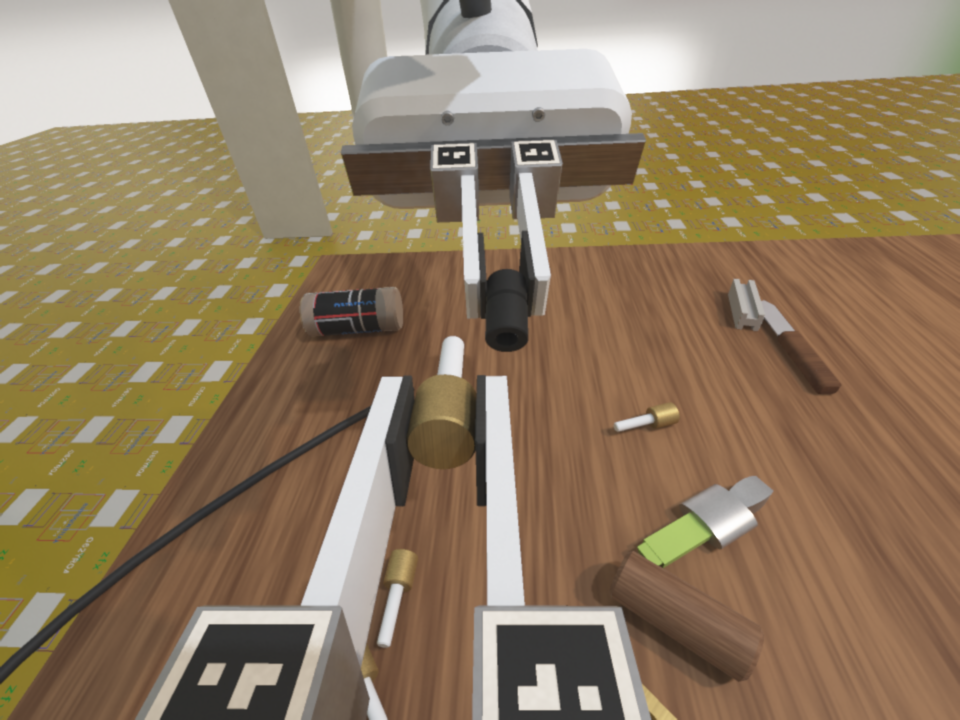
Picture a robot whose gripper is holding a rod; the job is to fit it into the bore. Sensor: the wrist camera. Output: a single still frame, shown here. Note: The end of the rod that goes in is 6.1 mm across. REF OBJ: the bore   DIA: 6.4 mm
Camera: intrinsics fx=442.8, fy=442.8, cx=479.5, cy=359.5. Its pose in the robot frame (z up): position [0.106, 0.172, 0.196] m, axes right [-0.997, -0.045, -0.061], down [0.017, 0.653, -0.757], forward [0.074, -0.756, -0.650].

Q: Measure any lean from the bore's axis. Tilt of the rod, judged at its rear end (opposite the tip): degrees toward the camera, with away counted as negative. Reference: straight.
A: 23.9°

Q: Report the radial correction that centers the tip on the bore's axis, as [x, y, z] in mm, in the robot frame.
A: [-15.3, 0.0, -0.1]

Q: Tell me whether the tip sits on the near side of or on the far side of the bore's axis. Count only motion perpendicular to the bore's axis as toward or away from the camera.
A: Far side

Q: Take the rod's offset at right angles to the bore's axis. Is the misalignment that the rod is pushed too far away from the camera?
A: Yes

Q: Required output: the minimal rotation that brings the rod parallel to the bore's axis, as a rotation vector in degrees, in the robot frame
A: [-24, -1, -3]

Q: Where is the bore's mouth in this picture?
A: [506, 340]

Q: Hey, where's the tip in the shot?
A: [453, 344]

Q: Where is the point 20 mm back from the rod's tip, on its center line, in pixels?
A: [448, 384]

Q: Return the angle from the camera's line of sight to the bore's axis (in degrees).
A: 52.6

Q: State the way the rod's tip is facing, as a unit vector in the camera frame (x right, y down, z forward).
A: [0.01, -0.52, 0.85]

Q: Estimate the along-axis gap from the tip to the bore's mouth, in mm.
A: 1.3

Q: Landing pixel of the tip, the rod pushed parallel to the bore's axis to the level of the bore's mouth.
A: [453, 341]
